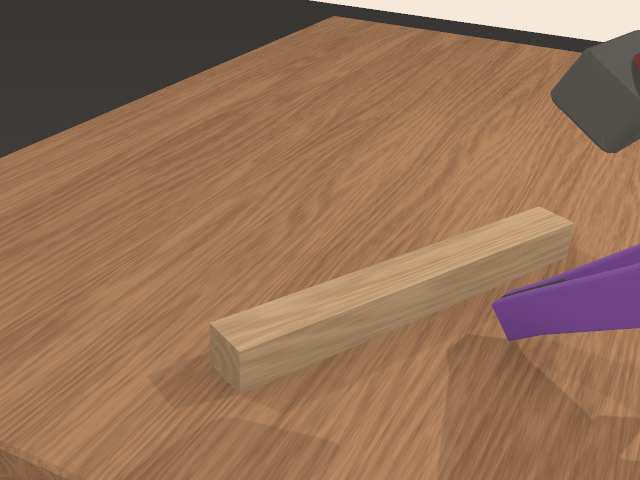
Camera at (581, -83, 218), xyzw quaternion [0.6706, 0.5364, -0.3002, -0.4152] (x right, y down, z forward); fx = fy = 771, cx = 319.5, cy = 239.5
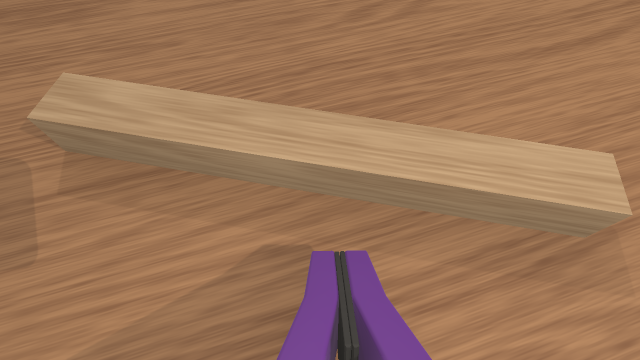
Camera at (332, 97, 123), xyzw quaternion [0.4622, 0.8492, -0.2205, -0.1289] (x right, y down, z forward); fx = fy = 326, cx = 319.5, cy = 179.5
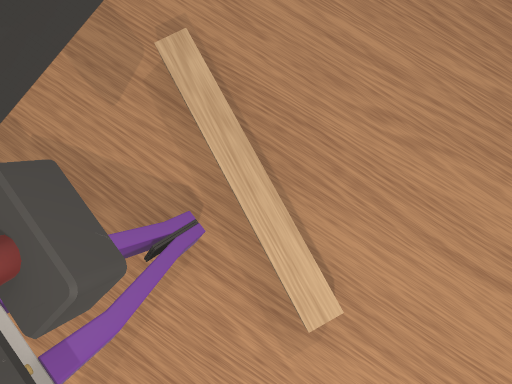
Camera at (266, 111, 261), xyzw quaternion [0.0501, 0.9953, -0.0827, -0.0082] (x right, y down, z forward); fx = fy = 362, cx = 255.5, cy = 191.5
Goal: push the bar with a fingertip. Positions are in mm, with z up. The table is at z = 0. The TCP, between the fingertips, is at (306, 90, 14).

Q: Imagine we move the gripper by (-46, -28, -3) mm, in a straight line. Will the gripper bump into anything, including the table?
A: Yes
